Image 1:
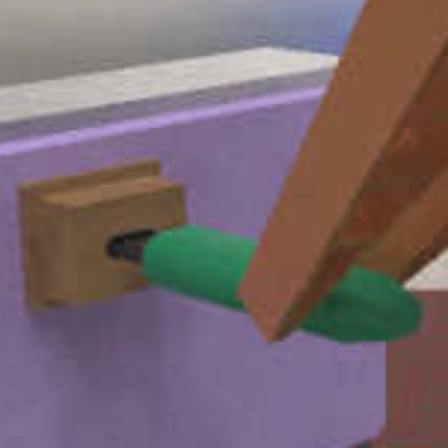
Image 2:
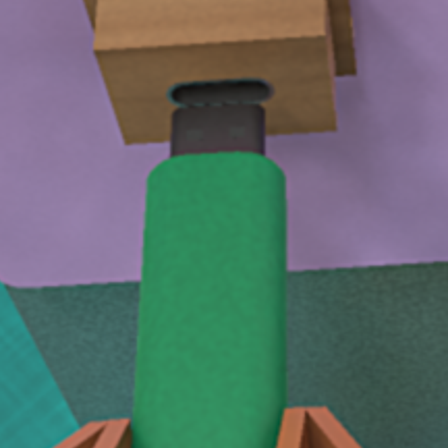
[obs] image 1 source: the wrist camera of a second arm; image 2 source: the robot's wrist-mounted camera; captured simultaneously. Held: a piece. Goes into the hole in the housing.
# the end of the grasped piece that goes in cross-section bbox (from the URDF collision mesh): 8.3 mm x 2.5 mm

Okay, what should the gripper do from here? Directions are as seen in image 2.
It's lined up and straight, so guide it straight in.
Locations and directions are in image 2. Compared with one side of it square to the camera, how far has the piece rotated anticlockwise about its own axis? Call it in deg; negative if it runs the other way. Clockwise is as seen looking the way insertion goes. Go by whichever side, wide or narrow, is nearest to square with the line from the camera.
9
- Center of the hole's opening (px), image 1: (133, 243)
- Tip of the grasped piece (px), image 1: (141, 246)
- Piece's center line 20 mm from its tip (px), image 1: (238, 273)
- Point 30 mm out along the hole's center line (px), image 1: (281, 284)
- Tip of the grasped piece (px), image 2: (218, 111)
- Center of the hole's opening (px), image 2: (220, 92)
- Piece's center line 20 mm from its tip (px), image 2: (213, 310)
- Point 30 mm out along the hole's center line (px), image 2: (214, 400)
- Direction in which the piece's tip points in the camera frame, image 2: [-0.05, -0.83, 0.55]
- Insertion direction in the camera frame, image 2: [-0.05, -0.83, 0.56]
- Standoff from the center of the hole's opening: 2 mm
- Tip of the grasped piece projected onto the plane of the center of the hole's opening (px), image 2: (219, 92)
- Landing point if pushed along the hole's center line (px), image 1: (132, 244)
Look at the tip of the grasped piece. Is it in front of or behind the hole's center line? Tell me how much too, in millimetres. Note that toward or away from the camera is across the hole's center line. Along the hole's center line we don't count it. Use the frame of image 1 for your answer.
0 mm
